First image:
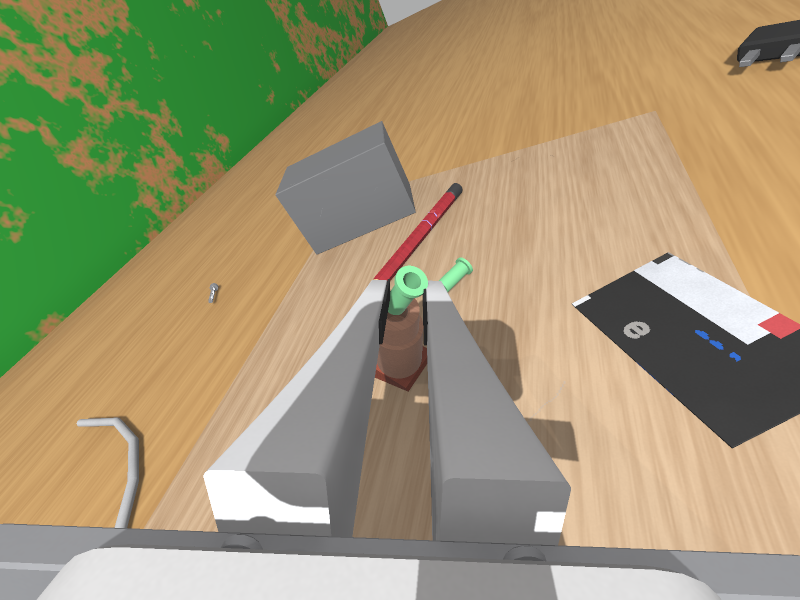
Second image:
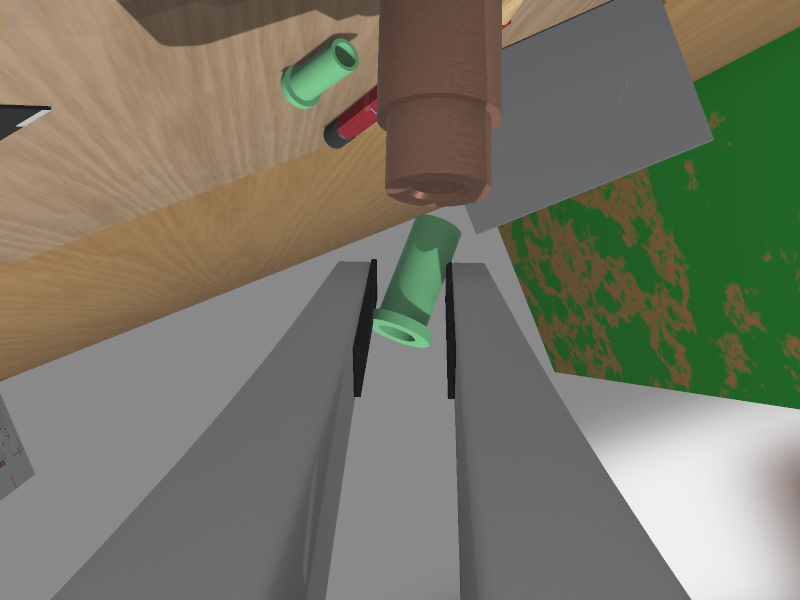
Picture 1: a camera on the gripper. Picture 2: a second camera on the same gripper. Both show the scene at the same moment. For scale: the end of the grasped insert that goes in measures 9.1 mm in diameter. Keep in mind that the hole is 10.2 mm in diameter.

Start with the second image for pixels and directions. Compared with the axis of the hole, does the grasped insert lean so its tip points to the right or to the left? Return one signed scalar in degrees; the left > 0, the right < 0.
-19
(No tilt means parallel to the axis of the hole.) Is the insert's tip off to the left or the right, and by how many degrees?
The right, 19°
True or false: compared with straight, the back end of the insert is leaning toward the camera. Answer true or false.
true
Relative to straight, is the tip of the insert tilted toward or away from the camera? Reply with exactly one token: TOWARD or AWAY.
AWAY
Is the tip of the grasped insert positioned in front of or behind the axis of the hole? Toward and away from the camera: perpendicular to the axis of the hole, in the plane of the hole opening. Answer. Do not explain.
In front
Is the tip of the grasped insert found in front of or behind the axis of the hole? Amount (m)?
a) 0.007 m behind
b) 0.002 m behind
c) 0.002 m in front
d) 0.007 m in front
c
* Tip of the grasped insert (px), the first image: [394, 304]
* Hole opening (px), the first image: [396, 309]
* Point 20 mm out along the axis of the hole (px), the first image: [394, 282]
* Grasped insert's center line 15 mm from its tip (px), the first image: [406, 288]
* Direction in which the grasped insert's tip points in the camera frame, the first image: [-0.30, 0.42, 0.86]
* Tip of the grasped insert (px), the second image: [438, 226]
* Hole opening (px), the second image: [438, 190]
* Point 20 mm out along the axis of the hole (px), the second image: [436, 293]
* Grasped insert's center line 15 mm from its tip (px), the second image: [410, 299]
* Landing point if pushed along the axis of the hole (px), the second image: [438, 186]
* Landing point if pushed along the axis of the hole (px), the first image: [395, 314]
